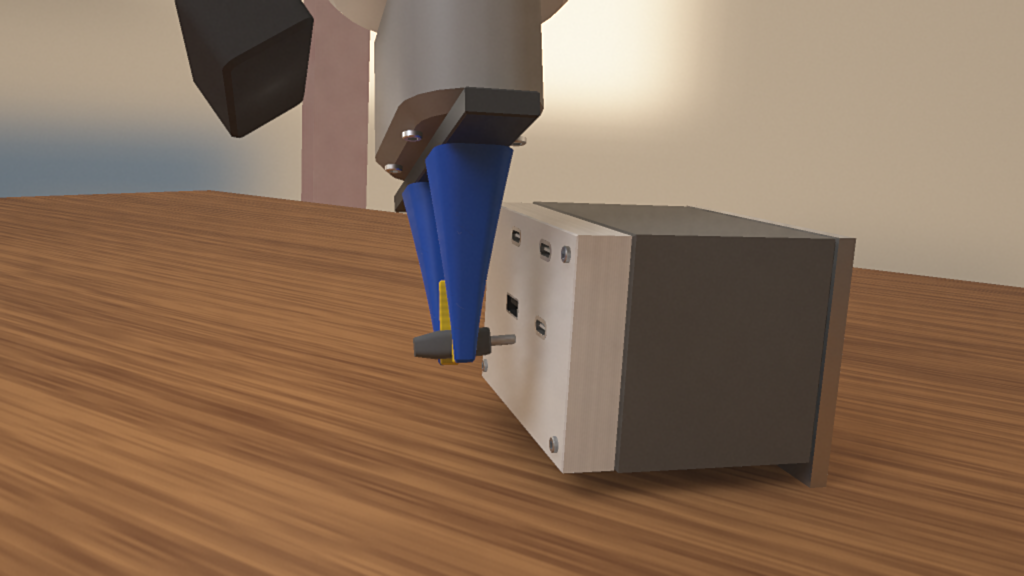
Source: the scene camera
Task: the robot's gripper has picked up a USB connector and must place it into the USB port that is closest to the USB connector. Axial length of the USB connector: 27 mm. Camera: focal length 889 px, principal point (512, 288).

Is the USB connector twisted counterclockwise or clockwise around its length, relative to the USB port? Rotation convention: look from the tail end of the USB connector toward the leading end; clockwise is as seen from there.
Counterclockwise
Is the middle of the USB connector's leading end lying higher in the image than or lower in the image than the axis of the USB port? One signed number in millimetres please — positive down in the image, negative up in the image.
3.1
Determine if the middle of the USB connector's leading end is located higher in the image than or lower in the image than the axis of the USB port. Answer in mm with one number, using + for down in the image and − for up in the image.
3.1
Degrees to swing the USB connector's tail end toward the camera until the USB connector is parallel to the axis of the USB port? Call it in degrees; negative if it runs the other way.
7
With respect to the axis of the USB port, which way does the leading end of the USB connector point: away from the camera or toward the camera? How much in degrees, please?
7 degrees toward
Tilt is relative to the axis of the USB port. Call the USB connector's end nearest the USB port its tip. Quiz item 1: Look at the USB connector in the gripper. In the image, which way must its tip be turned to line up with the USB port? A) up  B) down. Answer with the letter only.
B
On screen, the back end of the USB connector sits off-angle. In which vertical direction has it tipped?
Down
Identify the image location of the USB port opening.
(540, 327)
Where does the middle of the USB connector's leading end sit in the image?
(513, 339)
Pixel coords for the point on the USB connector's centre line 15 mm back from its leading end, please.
(458, 343)
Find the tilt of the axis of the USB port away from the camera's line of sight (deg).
73
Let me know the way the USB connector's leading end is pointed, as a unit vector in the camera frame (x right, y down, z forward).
[0.98, -0.07, 0.16]
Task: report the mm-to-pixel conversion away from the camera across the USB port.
1.1
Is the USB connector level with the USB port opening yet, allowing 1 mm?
No
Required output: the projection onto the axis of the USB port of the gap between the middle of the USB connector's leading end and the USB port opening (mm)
7.0
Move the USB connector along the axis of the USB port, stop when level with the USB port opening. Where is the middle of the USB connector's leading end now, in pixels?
(538, 338)
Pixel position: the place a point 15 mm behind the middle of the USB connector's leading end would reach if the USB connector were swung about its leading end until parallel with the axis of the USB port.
(458, 339)
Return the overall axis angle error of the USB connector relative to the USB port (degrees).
8
